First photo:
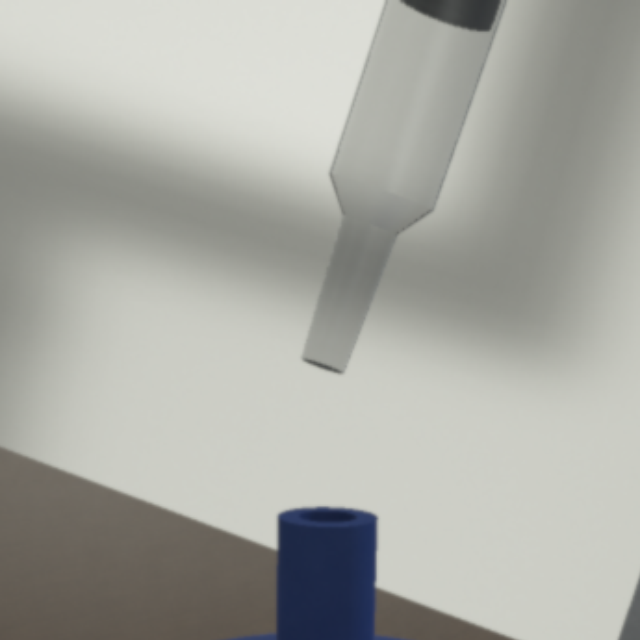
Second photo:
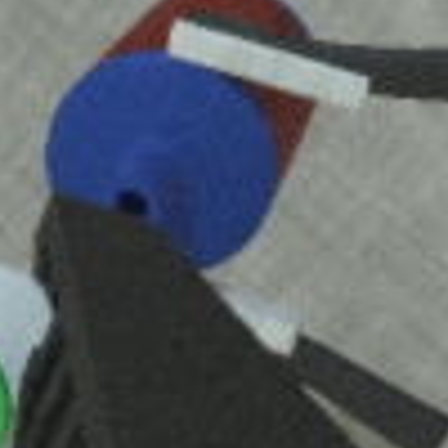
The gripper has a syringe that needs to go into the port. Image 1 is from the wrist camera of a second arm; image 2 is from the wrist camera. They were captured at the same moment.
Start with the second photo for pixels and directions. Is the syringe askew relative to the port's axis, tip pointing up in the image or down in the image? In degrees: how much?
Down, 16.8°
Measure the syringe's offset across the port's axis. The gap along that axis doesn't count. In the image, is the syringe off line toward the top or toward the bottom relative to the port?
Toward the bottom
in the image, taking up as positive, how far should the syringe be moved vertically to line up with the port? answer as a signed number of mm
+1.6 mm
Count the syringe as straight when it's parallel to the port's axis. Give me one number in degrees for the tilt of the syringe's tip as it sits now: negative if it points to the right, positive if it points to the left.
+5.6°
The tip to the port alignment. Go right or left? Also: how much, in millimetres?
Left, 3.7 mm
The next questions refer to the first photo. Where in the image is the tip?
(322, 366)
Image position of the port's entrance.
(327, 516)
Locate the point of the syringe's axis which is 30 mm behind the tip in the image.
(433, 39)
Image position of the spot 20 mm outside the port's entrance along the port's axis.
(331, 311)
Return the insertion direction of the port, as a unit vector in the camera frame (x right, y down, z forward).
[-0.03, 0.98, 0.21]
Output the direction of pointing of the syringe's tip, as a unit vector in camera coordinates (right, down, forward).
[-0.33, 0.92, 0.23]
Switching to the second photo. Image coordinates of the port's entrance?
(130, 206)
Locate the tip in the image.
(128, 253)
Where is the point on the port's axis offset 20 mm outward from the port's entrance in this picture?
(97, 254)
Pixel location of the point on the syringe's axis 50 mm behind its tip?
(68, 301)
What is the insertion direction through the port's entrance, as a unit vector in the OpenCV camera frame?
[0.27, -0.35, 0.90]
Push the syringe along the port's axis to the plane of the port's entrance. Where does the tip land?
(152, 218)
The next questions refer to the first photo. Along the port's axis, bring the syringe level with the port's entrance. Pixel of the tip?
(319, 524)
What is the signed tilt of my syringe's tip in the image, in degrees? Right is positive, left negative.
-17.7°
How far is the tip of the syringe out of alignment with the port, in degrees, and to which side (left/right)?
17.7 degrees, left
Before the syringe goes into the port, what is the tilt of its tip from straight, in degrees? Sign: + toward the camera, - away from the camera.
-2.2°
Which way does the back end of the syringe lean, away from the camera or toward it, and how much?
Toward the camera, 2.2 degrees.
